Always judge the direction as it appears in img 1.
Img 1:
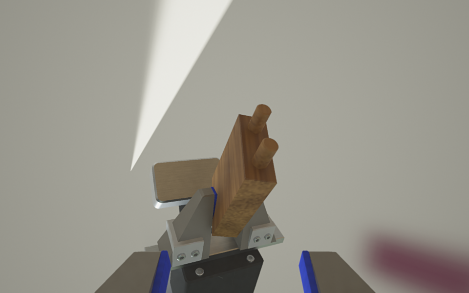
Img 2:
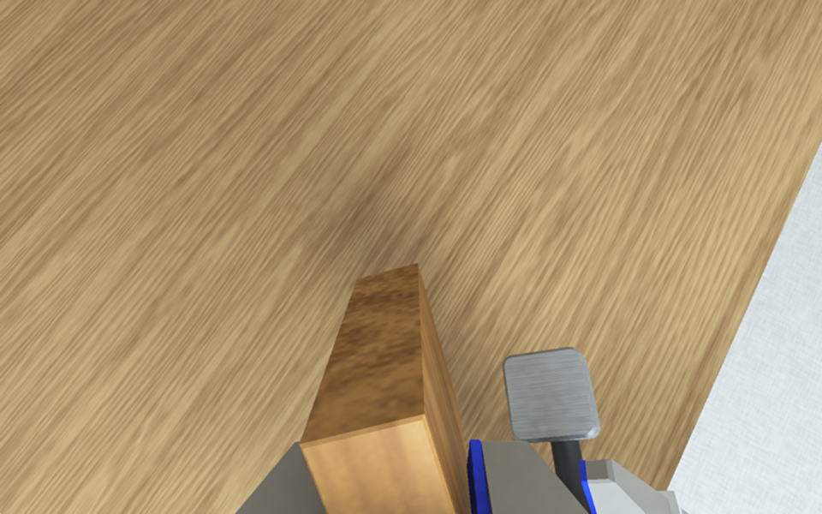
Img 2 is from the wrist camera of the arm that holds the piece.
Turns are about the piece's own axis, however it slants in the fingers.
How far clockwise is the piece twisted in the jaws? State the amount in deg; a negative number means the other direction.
15
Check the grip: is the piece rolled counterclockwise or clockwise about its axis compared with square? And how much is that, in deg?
Clockwise, 15°
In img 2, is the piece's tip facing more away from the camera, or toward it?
Away
